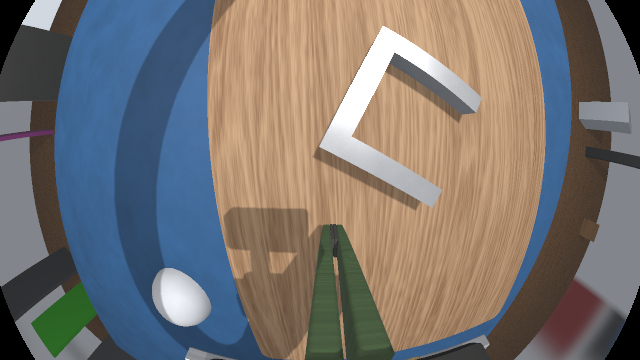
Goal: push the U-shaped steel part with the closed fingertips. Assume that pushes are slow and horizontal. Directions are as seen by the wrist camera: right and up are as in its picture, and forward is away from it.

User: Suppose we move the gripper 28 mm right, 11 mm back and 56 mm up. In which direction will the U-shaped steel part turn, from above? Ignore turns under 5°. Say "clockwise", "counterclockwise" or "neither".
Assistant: neither

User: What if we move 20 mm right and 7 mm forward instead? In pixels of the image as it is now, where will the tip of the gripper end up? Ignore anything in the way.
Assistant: [358, 229]

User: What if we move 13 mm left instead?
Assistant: [313, 232]

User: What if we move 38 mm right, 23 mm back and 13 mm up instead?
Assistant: [396, 218]

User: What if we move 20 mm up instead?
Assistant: [332, 203]
